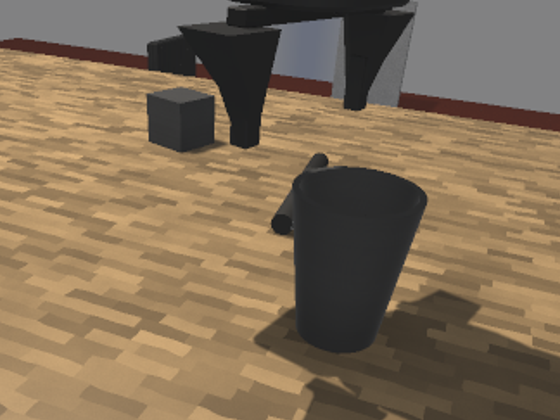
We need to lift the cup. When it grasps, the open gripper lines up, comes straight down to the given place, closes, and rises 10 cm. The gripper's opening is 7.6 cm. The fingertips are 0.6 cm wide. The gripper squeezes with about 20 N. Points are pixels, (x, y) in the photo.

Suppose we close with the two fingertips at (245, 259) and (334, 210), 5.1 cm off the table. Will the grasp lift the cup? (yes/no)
no
